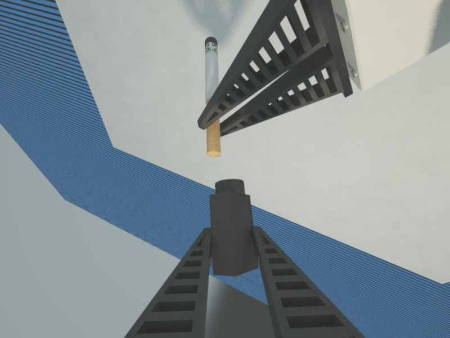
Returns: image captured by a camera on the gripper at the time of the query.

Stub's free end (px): [213, 154]
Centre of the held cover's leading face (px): [229, 182]
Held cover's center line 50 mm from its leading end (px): [235, 256]
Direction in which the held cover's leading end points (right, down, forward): [-0.07, -0.94, 0.33]
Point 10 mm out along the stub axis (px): [214, 166]
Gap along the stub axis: 0.0205 m
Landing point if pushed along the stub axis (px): [228, 157]
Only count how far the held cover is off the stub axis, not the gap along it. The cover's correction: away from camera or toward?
Toward the camera.
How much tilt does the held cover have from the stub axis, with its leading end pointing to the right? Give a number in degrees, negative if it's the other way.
-2
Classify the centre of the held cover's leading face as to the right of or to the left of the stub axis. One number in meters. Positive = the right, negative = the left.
0.0107
